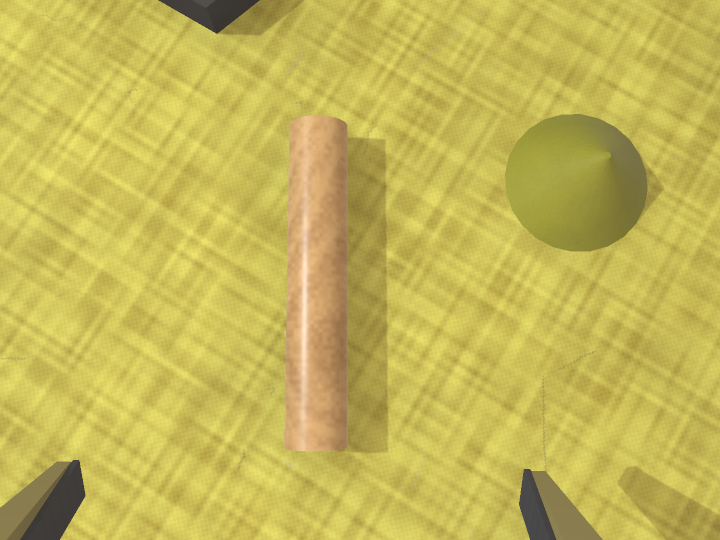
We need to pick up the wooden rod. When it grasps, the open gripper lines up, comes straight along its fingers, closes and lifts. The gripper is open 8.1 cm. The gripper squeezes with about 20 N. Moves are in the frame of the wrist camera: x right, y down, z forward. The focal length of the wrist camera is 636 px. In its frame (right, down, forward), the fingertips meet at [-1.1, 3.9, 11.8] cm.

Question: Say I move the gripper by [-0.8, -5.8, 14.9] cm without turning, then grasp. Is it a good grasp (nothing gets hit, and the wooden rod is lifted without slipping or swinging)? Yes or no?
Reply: No
